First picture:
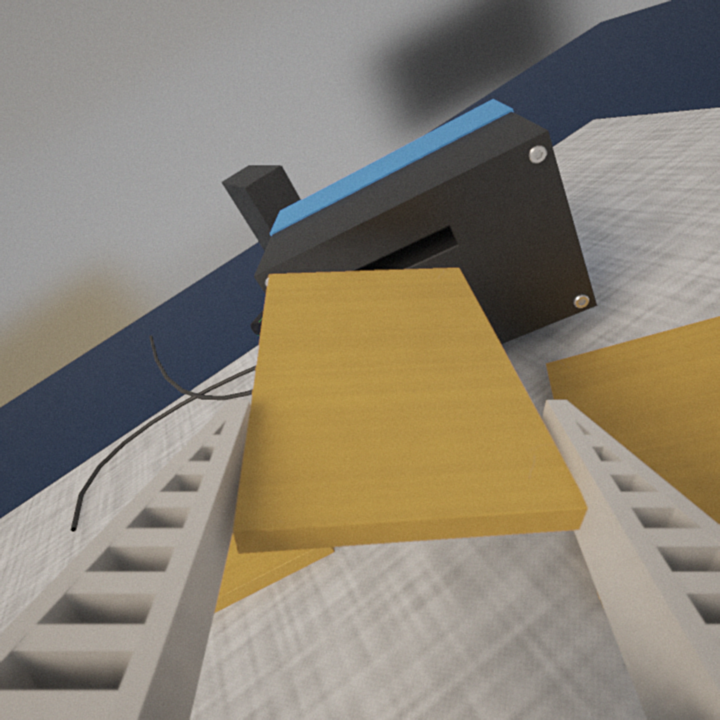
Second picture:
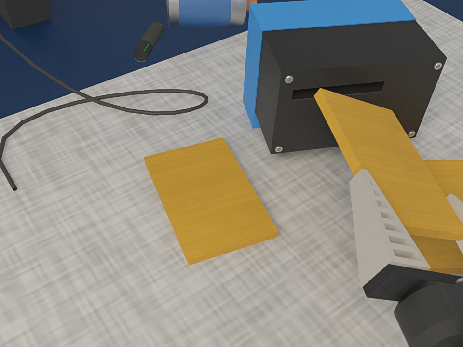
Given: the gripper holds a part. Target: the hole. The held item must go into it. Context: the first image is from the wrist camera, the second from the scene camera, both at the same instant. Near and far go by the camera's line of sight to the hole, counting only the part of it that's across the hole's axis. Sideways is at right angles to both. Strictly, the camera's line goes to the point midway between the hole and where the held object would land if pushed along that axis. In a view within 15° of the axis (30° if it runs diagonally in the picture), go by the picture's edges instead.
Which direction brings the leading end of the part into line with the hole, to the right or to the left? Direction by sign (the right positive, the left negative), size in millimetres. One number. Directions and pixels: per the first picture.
+3.8

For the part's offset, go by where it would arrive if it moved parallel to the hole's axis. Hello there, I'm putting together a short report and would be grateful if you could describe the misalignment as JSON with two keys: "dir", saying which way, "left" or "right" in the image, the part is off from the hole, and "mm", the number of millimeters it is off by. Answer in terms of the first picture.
{"dir": "left", "mm": 3.8}

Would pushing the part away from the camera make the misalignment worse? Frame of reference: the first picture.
No

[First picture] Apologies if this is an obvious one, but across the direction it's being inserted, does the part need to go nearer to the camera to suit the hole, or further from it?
further

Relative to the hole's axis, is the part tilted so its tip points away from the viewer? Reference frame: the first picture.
No

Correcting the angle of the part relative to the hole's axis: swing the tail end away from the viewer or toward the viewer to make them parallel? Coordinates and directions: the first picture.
Toward

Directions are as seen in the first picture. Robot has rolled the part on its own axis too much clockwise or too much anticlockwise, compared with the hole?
clockwise

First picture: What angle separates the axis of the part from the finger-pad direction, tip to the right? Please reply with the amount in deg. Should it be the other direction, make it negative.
-5

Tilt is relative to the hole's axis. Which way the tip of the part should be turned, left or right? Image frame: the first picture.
It should be turned to the right.

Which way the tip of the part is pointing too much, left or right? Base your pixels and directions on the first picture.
It points too much to the left.
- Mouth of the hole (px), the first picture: [375, 272]
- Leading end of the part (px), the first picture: [365, 279]
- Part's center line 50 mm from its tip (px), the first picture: [382, 367]
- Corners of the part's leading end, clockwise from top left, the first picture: [268, 274], [458, 267], [456, 285], [270, 291]
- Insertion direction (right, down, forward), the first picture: [0.00, -0.54, 0.84]
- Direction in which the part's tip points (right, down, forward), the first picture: [-0.08, -0.58, 0.81]
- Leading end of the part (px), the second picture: [354, 103]
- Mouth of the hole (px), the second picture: [339, 90]
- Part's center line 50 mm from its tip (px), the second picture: [387, 162]
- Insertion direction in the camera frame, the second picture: [-0.21, -0.72, 0.67]
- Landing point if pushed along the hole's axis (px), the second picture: [341, 80]
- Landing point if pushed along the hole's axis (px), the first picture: [364, 253]

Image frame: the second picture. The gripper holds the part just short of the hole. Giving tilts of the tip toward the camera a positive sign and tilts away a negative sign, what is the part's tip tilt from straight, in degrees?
+6°
